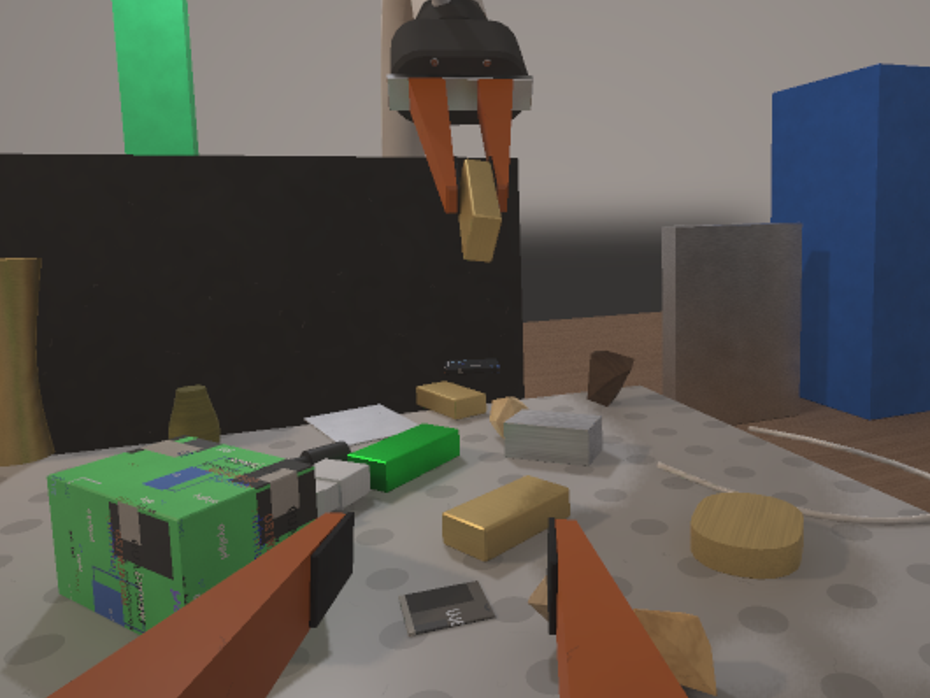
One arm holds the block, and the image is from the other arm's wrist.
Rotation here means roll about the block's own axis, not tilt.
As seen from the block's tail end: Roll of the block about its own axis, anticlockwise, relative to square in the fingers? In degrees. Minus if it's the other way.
10
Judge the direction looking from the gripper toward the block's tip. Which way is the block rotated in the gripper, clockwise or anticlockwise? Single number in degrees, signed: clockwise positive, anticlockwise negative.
-10
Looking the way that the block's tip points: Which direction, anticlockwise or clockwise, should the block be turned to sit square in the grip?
clockwise
